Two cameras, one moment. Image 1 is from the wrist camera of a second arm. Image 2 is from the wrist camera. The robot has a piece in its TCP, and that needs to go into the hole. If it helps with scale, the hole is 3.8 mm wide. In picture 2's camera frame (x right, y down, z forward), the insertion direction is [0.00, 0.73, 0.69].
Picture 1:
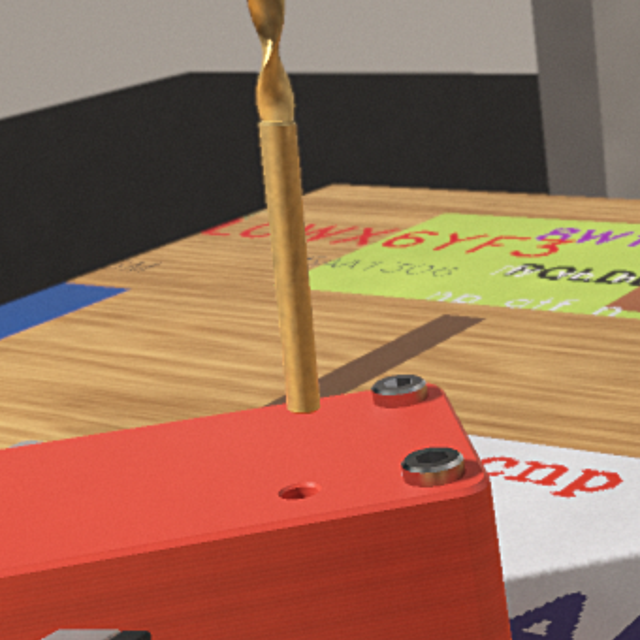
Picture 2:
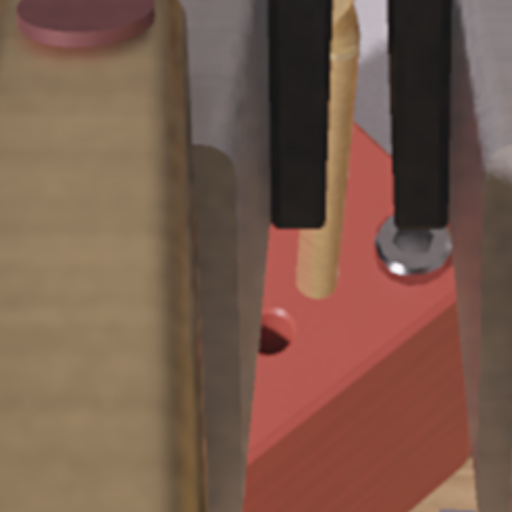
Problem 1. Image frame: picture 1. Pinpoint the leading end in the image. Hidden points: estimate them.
[304, 410]
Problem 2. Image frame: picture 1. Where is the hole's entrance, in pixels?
[299, 490]
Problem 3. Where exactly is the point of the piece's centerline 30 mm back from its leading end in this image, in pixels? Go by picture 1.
[273, 77]
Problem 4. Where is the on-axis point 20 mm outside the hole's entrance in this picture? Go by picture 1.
[259, 296]
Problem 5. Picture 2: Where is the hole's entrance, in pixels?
[269, 332]
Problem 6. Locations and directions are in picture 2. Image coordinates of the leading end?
[316, 283]
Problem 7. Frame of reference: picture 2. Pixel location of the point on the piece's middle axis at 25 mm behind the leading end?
[335, 55]
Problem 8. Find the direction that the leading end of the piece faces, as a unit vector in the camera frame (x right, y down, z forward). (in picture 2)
[-0.07, 0.77, 0.63]
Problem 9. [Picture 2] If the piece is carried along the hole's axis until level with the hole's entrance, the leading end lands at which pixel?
[318, 350]
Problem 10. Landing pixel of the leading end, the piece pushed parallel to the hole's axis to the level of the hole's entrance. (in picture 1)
[322, 501]
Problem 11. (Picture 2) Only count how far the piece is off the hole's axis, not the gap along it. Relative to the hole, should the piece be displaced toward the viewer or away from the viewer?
Away from the viewer
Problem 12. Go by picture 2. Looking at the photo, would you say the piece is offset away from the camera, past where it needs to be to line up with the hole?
No
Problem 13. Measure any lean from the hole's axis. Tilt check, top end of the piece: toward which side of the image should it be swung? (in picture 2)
Left
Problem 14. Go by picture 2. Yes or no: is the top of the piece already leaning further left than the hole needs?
no
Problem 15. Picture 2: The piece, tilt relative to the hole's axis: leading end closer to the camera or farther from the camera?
Closer
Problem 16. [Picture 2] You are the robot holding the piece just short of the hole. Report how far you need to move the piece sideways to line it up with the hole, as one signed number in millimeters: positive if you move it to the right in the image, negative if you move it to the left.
-3.9 mm
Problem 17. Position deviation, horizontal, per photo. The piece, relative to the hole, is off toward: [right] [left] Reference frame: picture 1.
Right
